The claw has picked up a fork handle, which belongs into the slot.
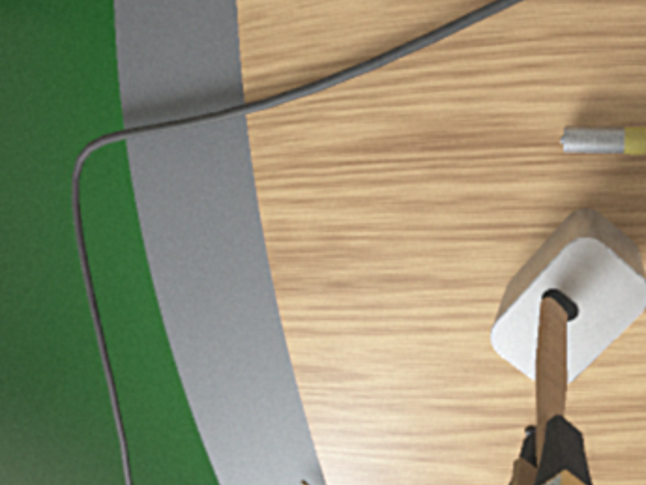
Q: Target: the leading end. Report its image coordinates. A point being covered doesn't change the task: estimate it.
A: [553, 305]
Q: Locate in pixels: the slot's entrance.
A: [560, 305]
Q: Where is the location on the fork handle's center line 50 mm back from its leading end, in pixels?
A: [550, 385]
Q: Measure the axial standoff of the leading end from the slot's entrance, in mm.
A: 0.4 mm
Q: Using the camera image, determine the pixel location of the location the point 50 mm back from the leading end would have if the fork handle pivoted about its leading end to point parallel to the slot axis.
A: [544, 378]
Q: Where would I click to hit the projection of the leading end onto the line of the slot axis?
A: [560, 305]
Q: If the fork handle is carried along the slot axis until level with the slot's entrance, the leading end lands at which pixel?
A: [553, 304]
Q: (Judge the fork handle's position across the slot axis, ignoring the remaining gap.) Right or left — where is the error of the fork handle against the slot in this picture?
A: Left
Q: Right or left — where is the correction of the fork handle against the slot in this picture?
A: Right
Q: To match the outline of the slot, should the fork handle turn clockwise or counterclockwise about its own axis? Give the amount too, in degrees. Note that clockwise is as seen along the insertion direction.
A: counterclockwise, 5 deg
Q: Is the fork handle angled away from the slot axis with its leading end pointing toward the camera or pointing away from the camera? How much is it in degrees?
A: toward, 3 deg
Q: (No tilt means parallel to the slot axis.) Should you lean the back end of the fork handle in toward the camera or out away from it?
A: toward
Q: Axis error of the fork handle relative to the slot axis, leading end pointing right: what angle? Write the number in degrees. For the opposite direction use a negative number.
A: -2
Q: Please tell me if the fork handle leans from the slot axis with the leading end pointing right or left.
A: left
